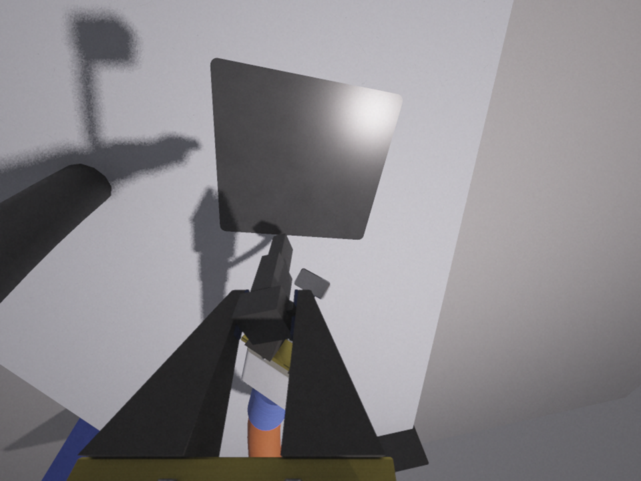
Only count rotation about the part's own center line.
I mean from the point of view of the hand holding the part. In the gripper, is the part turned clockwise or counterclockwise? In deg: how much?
16° counterclockwise
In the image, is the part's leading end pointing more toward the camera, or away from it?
Away
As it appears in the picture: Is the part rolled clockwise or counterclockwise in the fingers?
Counterclockwise
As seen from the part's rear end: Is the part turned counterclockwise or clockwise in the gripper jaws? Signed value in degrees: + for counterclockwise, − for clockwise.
16
